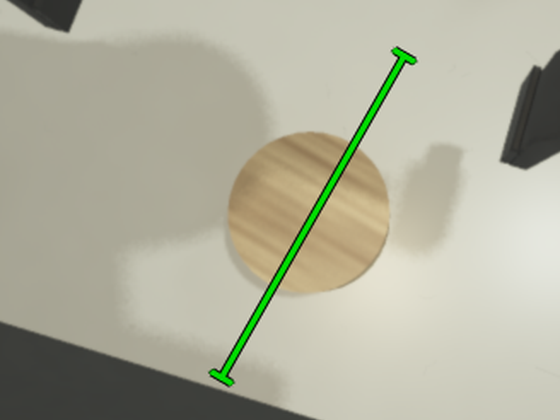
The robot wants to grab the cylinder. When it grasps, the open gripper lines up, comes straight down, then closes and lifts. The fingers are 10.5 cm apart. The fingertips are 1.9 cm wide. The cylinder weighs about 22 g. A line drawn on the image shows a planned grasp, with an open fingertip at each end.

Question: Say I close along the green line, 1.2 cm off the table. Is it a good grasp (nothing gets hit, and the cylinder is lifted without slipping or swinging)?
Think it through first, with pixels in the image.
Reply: Open fingertips: (221, 377) and (404, 56)
Way in: clear.
The fingers overlap it by 1.3 cm from their tips.
Width at the pads: 4.2 cm
Once gripped, the pads press on it head-on.
Weight: about 22 g
Center of mass: (314, 215), 0.0 cm horizontally from the middle of where it's gripped
The pads can hold that.
Answer: Yes.
